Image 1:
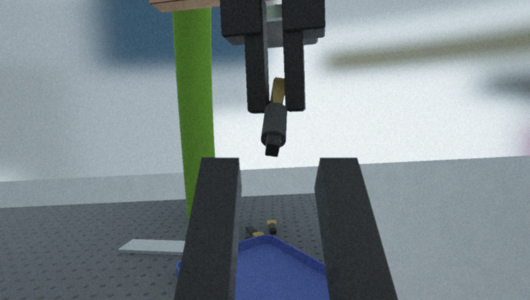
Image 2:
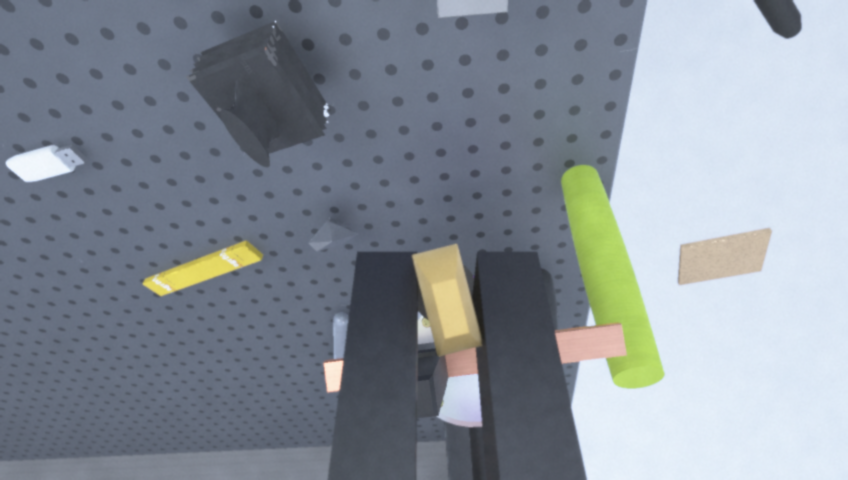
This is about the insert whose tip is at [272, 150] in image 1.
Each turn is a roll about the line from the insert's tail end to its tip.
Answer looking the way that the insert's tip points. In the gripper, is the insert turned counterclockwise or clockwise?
Counterclockwise
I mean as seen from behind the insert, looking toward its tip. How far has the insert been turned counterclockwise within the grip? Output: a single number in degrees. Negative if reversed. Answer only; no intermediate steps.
14
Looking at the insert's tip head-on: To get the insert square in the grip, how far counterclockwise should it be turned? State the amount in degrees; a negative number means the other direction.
14
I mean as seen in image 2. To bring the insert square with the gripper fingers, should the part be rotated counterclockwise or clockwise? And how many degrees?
Clockwise, 14°
